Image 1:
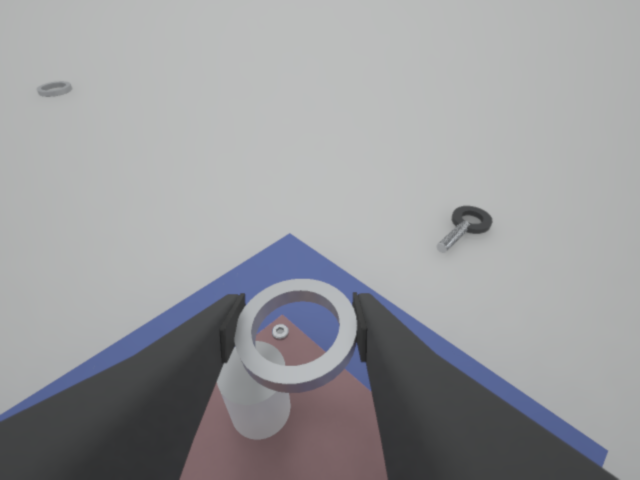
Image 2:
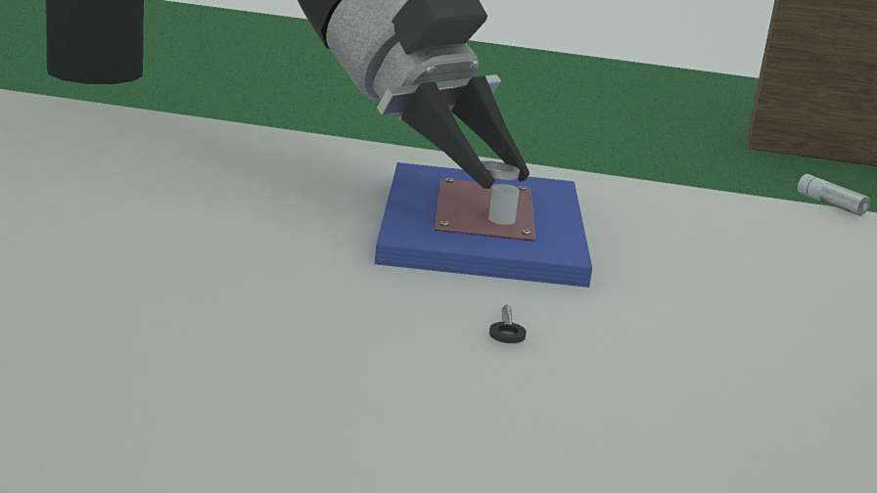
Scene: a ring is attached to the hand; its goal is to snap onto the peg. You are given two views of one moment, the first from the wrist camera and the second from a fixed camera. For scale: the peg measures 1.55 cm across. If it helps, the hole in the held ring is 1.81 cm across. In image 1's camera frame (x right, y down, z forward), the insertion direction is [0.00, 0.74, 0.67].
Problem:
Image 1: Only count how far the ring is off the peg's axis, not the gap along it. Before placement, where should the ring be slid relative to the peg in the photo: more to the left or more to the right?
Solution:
It should be slid more to the left.
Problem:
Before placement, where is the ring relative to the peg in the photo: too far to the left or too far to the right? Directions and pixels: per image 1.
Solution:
It's too far to the right.
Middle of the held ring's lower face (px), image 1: [297, 335]
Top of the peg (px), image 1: [251, 370]
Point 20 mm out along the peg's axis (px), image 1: [237, 317]
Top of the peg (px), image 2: [505, 188]
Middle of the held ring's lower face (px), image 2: [496, 173]
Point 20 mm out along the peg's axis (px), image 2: [509, 155]
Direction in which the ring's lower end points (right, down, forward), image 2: [-0.16, 0.94, 0.30]
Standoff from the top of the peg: 11.2 mm
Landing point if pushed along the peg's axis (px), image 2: [494, 192]
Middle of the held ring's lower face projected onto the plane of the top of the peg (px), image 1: [300, 363]
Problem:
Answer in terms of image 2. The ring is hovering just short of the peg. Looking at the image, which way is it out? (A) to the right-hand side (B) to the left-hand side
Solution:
B
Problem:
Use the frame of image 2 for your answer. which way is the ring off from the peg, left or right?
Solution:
left
